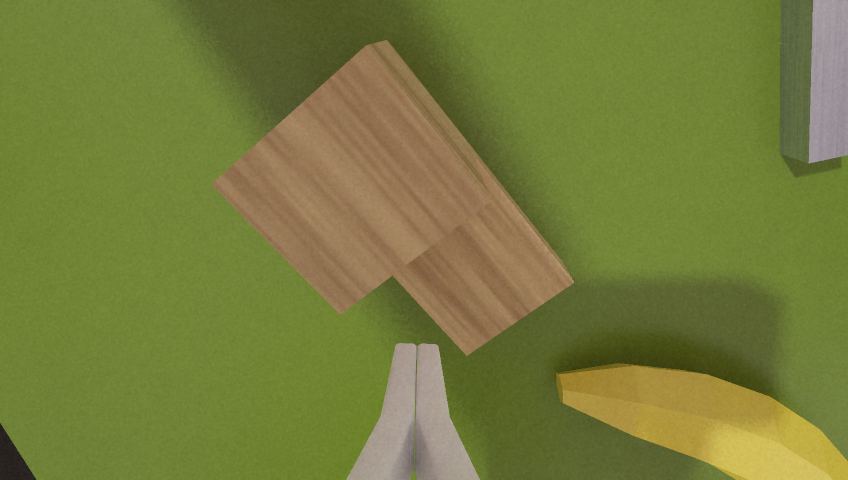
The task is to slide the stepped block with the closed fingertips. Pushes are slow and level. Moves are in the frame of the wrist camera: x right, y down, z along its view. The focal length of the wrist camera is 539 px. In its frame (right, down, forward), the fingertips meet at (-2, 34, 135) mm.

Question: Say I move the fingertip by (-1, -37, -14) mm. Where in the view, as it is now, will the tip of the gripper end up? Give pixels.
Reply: (412, 223)

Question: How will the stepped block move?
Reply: It slides along with almost no turn.

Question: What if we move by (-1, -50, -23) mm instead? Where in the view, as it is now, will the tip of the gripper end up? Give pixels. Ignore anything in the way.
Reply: (409, 158)

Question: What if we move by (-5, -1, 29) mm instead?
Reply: (400, 348)
